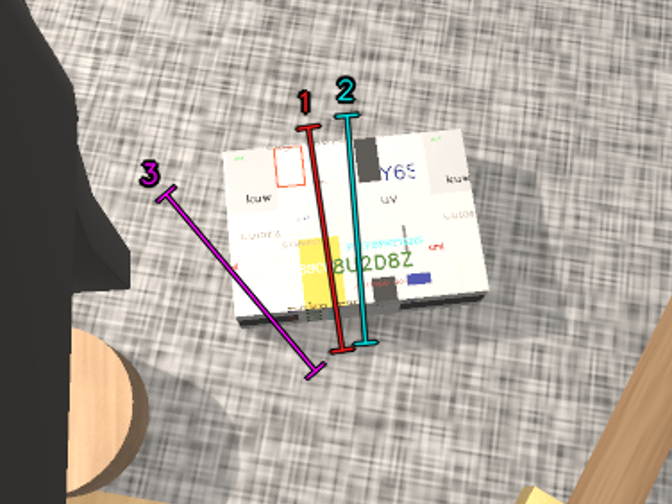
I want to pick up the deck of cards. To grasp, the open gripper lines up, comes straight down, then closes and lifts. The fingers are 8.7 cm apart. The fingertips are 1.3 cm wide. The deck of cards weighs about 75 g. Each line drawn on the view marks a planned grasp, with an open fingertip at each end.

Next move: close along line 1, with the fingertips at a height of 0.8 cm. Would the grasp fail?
No.
